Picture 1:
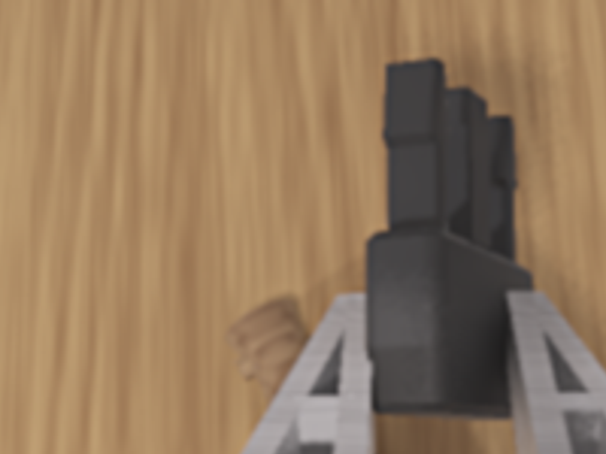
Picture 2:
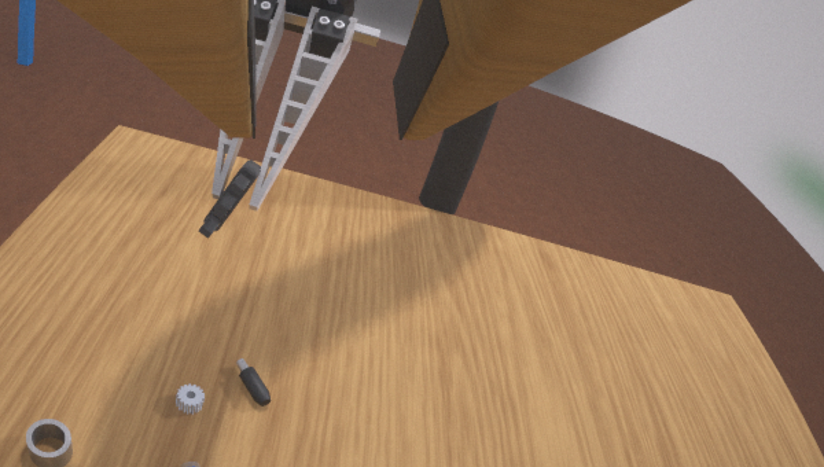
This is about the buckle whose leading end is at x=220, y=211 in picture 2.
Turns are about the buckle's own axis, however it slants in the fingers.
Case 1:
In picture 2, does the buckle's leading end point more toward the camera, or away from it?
Toward
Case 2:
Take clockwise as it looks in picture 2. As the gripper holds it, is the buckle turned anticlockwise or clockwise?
Clockwise
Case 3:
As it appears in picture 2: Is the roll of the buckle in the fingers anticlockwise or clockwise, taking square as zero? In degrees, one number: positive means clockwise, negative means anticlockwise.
21
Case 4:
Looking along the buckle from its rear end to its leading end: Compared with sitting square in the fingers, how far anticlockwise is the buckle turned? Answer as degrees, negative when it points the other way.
21
